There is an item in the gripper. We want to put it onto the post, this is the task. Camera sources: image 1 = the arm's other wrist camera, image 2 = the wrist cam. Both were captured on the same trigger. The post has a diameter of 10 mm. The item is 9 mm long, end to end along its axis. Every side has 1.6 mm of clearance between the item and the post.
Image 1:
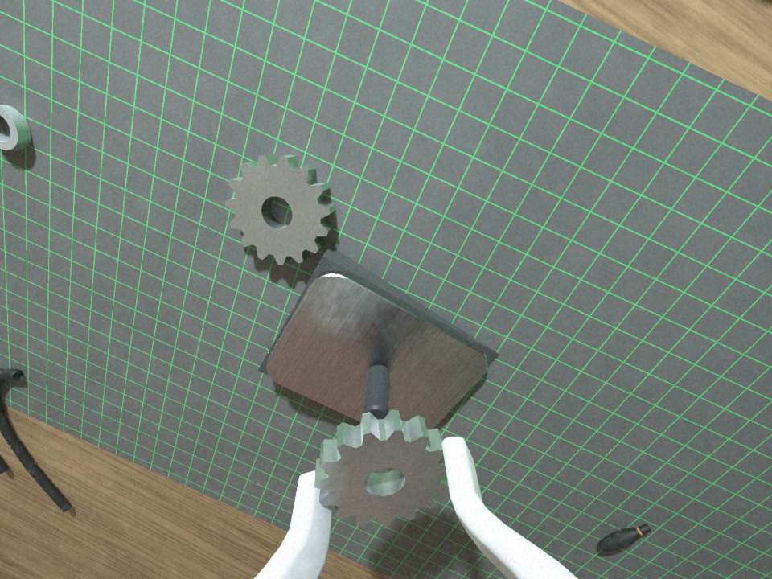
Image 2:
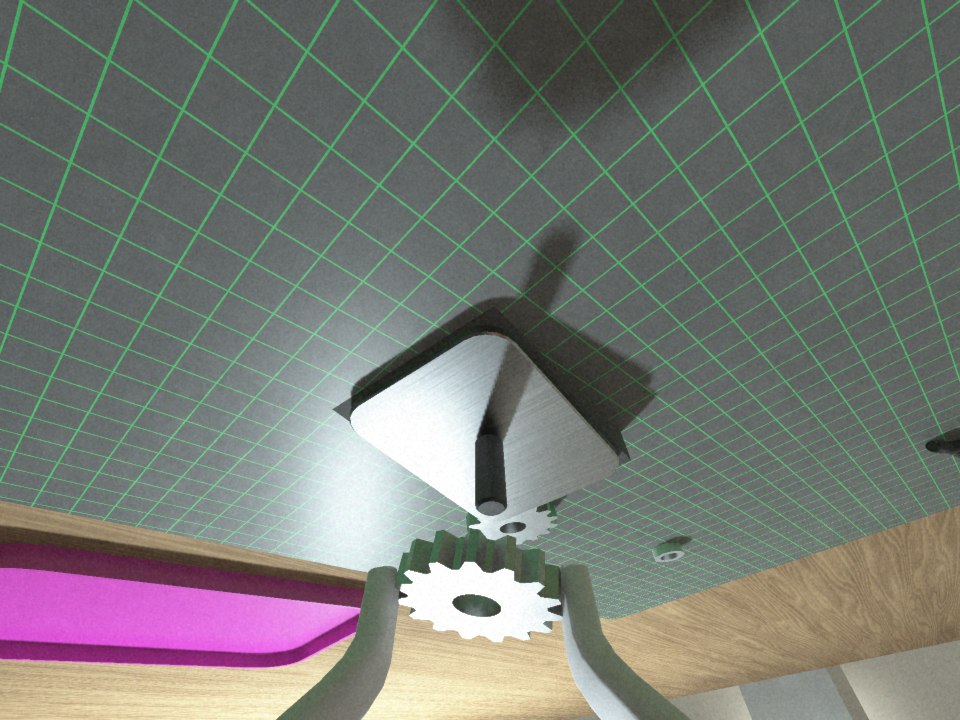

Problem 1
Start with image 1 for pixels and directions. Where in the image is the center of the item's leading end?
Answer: [382, 459]

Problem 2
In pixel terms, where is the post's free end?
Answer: [375, 416]

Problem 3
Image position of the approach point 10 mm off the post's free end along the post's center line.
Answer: [374, 437]

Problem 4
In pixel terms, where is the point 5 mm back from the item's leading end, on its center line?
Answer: [383, 472]

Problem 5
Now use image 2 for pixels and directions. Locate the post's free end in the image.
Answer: [491, 508]

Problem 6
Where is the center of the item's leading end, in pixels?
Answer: [480, 573]

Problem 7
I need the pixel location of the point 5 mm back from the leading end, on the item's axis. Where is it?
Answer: [478, 592]

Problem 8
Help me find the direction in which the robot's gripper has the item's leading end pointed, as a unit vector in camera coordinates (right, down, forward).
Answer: [0.12, -0.62, 0.77]

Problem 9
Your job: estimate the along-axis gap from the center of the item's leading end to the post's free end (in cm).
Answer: 2.0 cm

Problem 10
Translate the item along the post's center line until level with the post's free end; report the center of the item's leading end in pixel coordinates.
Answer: [479, 508]

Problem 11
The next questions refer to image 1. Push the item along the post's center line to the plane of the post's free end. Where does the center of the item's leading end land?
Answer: [384, 415]

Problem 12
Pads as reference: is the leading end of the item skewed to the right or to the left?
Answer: Left

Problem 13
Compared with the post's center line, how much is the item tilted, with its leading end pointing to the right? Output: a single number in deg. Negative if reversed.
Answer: -8

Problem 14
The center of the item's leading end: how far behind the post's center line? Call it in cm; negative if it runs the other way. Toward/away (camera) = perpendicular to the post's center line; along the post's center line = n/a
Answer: -0.1

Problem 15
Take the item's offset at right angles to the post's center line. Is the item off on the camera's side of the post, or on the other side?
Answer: the camera's side

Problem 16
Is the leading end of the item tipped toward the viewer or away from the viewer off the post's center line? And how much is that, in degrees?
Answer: Away, 2°

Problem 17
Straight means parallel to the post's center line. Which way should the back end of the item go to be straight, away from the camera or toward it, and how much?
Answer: Away from the camera, 2 degrees.

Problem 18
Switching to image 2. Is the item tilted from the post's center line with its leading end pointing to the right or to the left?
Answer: Right

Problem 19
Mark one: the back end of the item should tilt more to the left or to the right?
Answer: right
